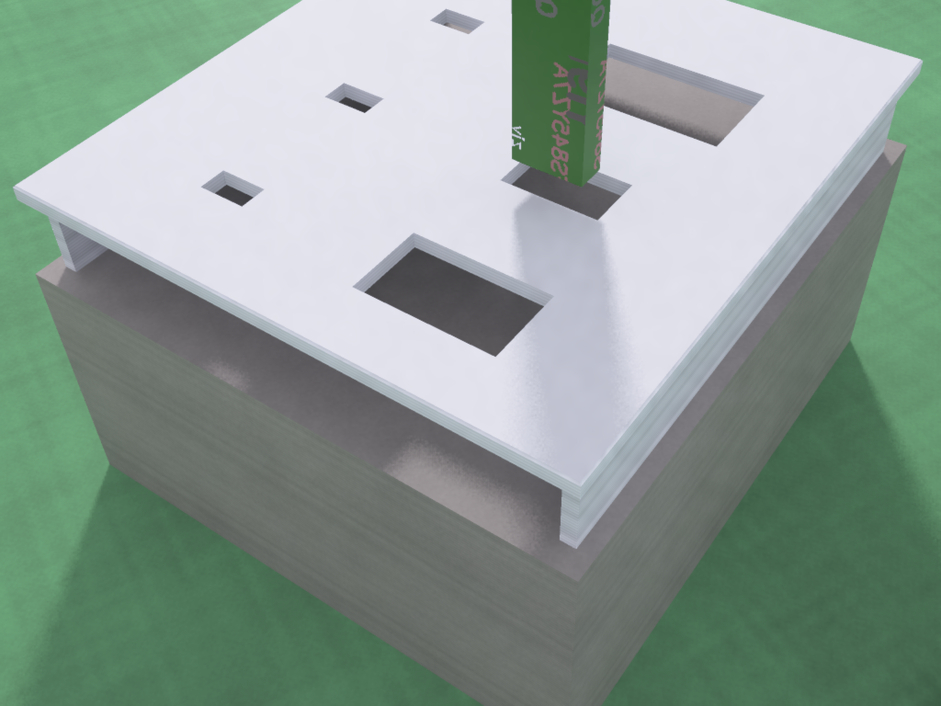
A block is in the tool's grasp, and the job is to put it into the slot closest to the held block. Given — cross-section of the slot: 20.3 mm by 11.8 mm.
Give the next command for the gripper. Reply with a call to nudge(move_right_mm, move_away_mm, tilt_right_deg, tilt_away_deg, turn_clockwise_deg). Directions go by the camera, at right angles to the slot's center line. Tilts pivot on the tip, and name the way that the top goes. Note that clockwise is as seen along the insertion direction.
nudge(1.9, 1.9, 0, 0, 0)
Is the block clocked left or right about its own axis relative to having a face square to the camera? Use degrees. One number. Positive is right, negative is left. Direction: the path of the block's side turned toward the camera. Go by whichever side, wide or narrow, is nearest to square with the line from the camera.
-32
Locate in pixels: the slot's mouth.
(565, 182)
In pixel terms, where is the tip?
(555, 167)
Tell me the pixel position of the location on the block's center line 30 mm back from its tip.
(560, 11)
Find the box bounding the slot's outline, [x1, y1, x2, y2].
[500, 147, 632, 220]
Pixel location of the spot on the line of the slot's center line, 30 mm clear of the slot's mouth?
(571, 31)
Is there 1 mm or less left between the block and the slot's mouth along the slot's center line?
no
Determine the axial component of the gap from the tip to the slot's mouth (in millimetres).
4.7 mm
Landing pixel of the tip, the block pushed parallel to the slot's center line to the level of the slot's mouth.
(554, 188)
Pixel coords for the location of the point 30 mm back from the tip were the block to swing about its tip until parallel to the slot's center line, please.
(560, 10)
